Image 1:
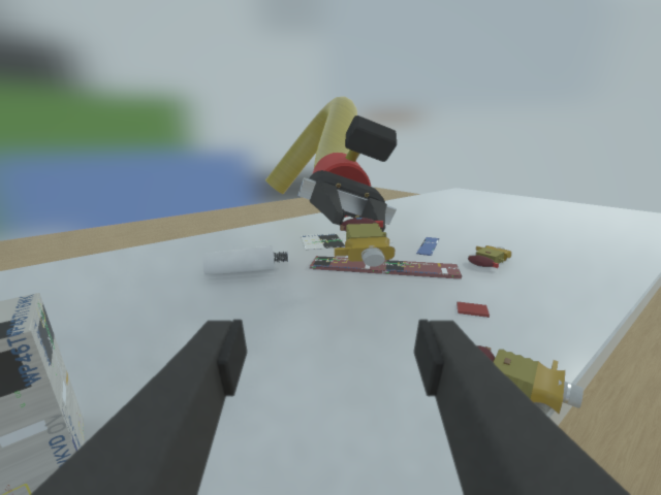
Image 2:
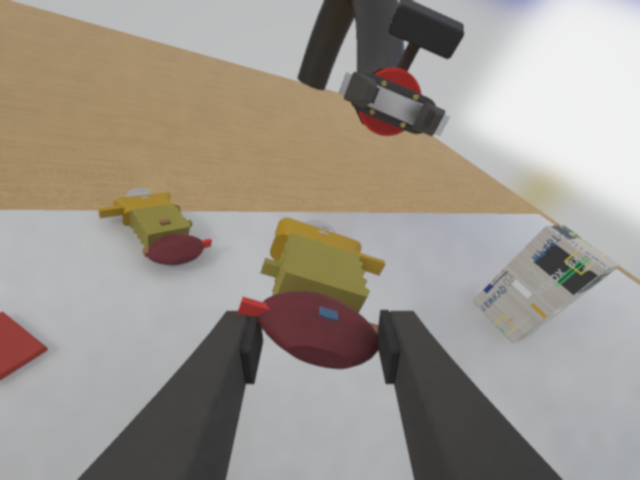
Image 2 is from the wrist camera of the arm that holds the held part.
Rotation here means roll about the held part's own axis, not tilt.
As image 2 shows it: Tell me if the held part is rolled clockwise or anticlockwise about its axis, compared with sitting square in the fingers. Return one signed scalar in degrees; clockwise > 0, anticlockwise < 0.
20
